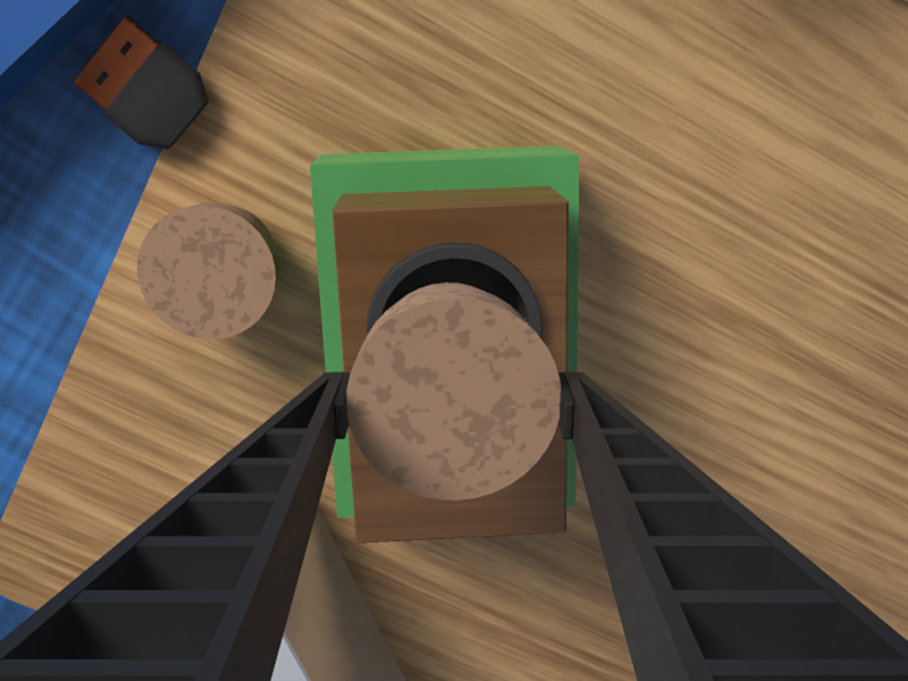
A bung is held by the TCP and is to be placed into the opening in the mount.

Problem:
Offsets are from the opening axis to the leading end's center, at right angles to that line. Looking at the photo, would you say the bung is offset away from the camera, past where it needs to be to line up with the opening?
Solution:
No

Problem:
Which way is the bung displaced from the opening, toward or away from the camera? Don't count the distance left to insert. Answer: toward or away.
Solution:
toward

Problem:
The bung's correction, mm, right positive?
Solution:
2 mm

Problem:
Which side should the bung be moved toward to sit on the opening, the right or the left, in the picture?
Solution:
right

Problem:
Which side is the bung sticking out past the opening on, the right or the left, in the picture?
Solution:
left
